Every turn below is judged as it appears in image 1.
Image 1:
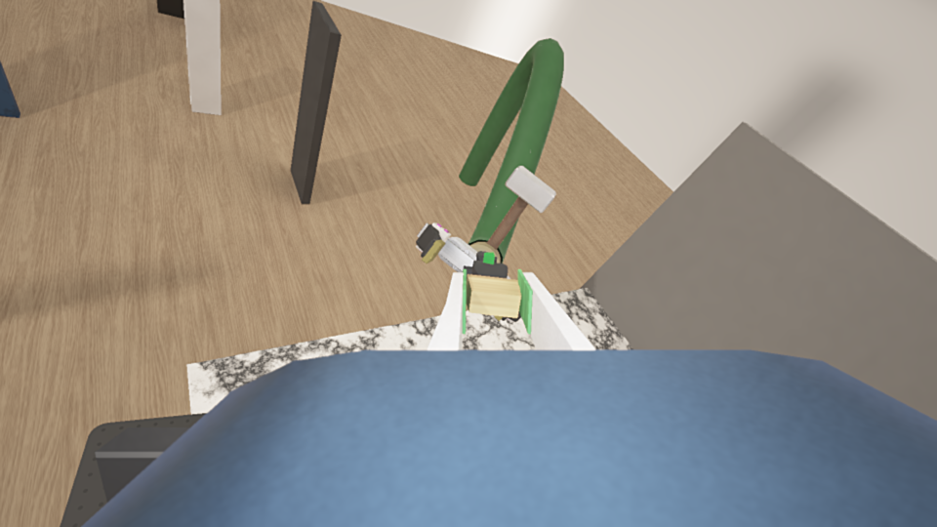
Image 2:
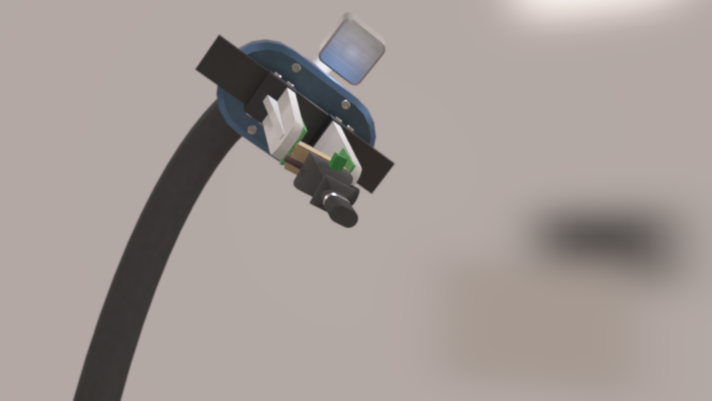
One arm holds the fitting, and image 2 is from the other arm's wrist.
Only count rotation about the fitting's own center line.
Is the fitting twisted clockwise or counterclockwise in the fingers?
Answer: clockwise
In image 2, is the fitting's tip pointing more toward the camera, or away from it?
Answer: toward
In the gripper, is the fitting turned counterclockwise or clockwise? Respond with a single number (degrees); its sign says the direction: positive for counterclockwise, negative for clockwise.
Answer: -7
